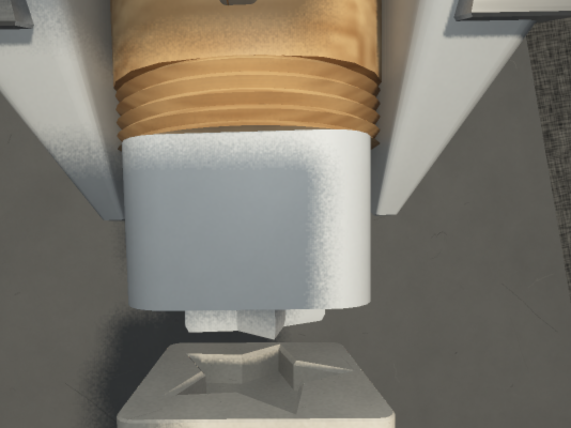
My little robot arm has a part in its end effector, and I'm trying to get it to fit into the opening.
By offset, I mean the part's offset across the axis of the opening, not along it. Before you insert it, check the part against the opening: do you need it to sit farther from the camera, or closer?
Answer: Closer

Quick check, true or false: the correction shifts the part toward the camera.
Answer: True

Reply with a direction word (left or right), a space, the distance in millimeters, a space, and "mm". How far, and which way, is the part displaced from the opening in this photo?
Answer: left 0.7 mm

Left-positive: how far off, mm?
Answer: 0.7 mm

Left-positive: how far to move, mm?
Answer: -0.7 mm
